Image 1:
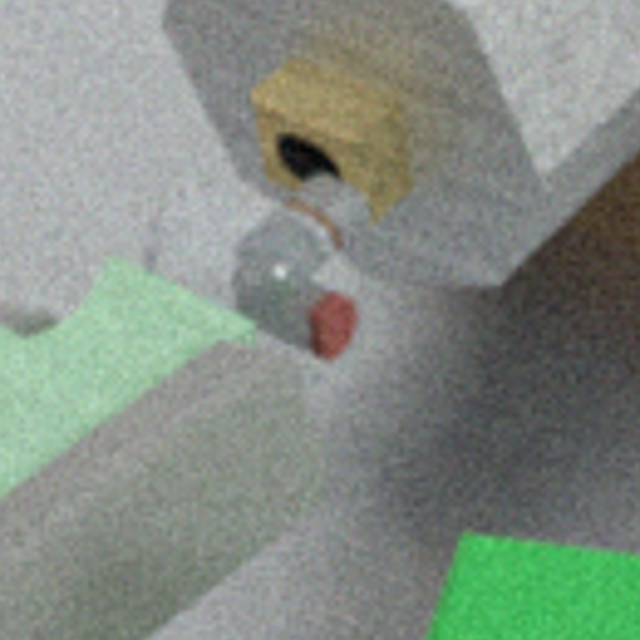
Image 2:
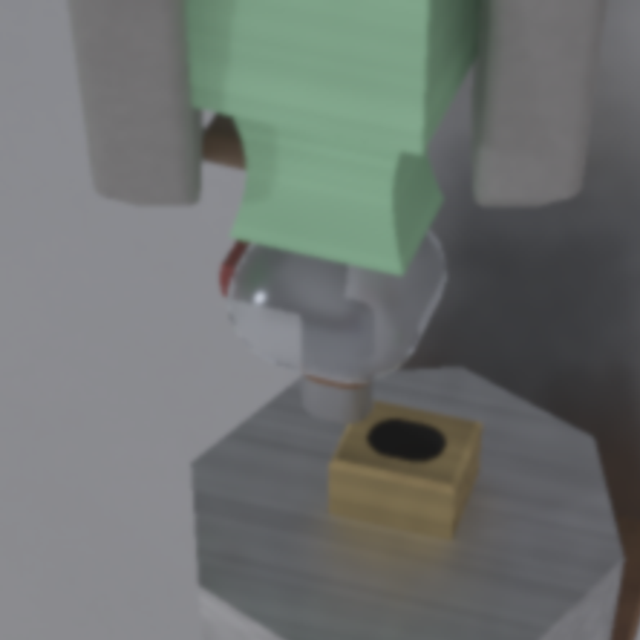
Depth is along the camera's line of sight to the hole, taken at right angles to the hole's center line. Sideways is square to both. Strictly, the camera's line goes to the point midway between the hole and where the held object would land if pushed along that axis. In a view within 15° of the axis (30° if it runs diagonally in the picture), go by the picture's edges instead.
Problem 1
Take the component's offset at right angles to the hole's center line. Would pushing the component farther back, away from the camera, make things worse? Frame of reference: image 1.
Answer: No

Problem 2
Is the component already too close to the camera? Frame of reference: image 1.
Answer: Yes

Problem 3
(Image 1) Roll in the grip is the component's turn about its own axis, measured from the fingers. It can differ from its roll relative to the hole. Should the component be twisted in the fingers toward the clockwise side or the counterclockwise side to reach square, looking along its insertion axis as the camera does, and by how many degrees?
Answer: the counterclockwise side, 20 degrees

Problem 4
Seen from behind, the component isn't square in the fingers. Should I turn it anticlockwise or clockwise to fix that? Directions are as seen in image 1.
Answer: anticlockwise

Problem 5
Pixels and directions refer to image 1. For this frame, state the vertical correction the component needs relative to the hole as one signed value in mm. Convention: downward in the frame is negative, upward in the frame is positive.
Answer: +3.2 mm

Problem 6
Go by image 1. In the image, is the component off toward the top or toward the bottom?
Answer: Bottom

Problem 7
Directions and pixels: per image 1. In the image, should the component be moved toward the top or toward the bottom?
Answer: Top
